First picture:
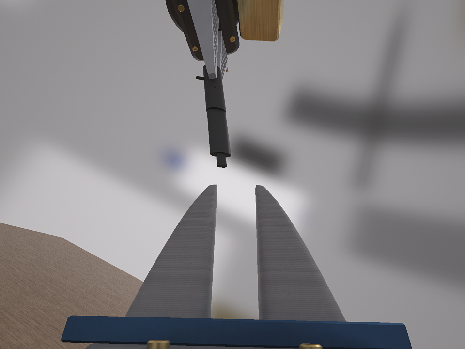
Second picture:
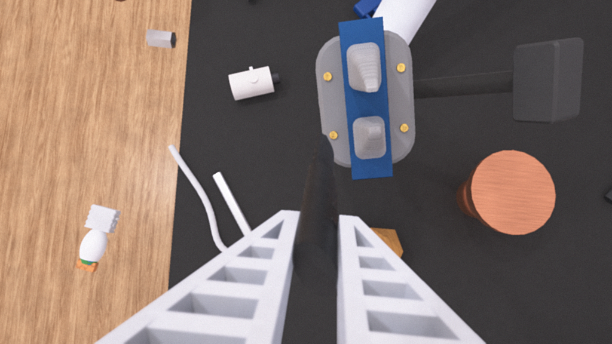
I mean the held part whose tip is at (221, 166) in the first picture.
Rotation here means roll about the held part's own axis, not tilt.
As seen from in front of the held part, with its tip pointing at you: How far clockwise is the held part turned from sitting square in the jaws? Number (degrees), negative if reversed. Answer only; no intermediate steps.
29
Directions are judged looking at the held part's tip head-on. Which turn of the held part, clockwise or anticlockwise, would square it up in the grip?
Anticlockwise
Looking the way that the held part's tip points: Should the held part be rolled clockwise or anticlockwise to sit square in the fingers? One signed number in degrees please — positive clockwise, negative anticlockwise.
29
